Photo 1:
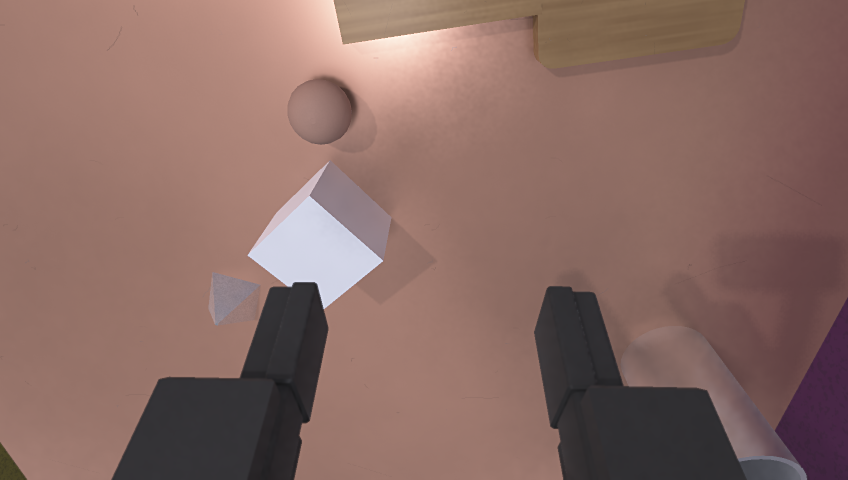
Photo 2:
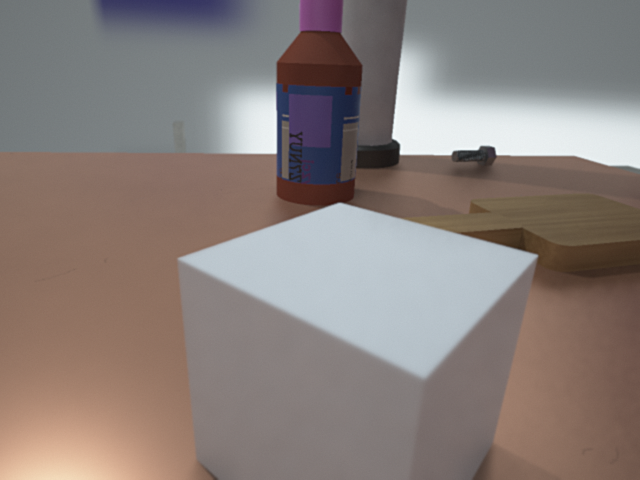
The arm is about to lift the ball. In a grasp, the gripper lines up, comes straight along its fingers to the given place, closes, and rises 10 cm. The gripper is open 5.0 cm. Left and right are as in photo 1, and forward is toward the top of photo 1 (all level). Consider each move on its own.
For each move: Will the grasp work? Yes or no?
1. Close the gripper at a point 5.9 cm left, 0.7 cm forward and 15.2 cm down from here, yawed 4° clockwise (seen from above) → No
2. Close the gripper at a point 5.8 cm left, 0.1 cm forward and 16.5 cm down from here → Yes
